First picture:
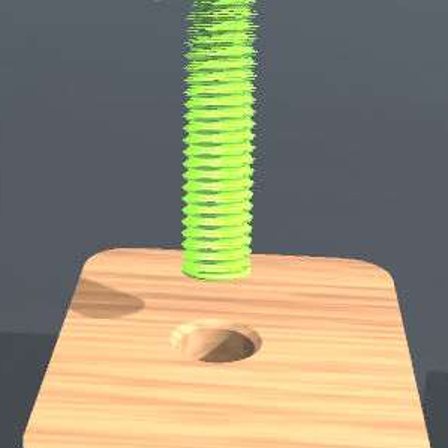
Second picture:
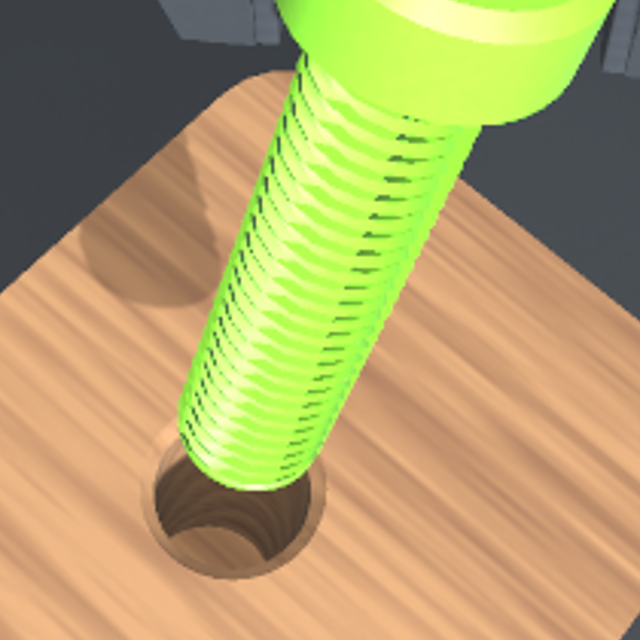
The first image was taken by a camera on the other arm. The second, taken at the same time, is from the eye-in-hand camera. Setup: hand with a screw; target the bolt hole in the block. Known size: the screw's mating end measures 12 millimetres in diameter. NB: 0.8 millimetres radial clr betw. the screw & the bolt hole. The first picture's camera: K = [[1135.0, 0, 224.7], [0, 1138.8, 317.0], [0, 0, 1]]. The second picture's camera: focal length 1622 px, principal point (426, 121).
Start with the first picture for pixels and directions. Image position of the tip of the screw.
(215, 273)
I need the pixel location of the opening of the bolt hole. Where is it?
(215, 340)
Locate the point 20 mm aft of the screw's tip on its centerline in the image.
(218, 154)
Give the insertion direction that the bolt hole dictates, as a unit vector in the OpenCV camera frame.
[-0.04, 0.89, 0.46]
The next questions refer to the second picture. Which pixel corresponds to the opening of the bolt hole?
(234, 486)
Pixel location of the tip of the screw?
(249, 426)
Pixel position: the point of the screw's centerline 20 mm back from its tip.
(308, 286)
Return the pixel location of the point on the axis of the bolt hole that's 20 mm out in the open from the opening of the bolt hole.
(256, 403)
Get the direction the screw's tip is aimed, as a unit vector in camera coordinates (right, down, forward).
[-0.29, 0.63, 0.72]
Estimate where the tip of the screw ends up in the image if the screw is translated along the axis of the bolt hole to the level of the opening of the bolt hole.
(236, 475)
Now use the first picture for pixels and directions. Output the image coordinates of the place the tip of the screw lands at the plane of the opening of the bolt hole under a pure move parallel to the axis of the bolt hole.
(213, 337)
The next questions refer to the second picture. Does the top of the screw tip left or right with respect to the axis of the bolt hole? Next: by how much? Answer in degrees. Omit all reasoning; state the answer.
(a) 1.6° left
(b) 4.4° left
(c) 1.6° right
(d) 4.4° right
d
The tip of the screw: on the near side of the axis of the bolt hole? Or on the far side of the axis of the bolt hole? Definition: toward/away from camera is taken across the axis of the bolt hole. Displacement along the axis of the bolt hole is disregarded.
far side
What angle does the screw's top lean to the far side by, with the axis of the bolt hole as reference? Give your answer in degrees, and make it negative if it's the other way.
11.0
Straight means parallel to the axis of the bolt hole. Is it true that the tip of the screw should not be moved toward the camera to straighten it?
Yes
